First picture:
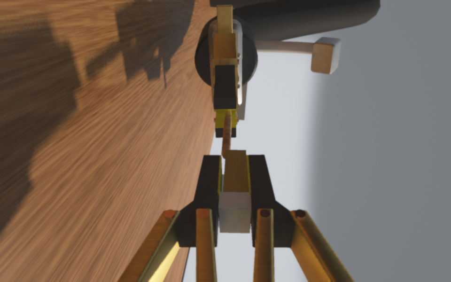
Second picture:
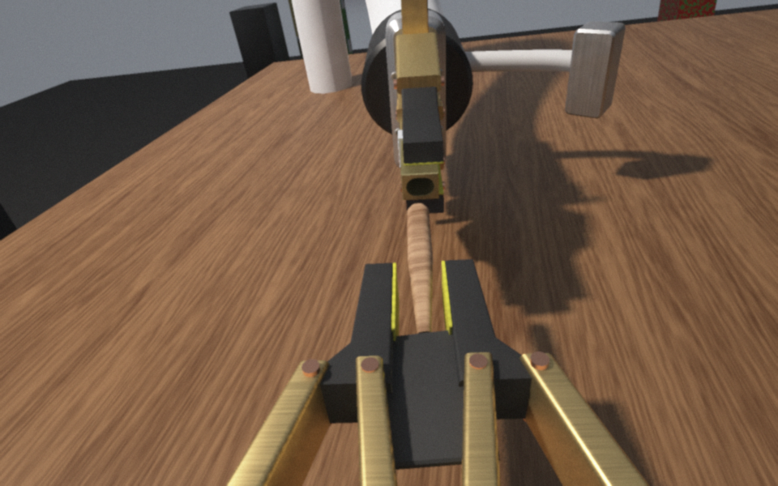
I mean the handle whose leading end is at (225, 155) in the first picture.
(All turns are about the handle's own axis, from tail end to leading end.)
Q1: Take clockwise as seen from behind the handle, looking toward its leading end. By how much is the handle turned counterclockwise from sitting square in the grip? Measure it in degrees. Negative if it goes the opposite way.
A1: 6

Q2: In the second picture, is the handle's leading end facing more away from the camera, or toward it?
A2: Away
